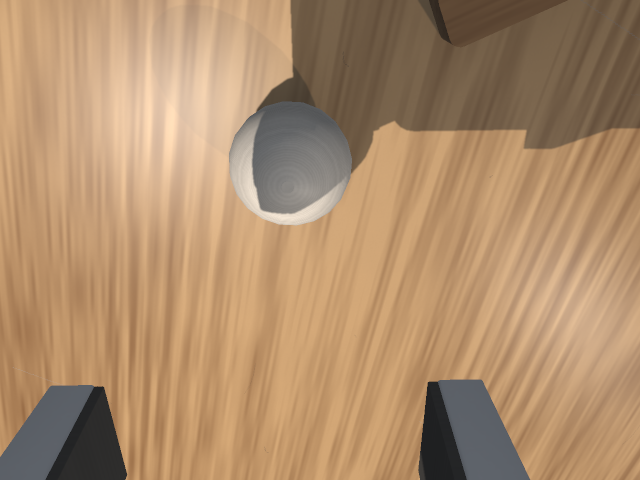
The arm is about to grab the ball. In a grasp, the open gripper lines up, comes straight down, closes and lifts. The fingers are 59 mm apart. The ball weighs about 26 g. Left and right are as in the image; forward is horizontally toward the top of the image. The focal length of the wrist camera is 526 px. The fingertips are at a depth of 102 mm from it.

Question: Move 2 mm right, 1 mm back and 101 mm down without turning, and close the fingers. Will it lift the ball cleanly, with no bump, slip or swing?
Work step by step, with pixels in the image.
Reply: Open fingertips: (215, 215) and (376, 213)
Their height above the table: 26 mm
Way in: clear.
The fingers overlap it by 16 mm from their tips.
Width at the pads: 39 mm
Once gripped, the pads press on it about 20° from head-on.
Weight: about 26 g
Center of mass: (290, 164), 13 mm horizontally from the middle of where it's gripped
The pads can hold that.
Answer: Yes.

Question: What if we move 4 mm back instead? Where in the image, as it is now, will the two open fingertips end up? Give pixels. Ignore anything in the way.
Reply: (120, 444) and (420, 440)

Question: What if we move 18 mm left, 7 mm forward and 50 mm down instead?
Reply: (106, 270) and (324, 267)

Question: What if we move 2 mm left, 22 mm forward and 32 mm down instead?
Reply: (136, 252) and (396, 248)
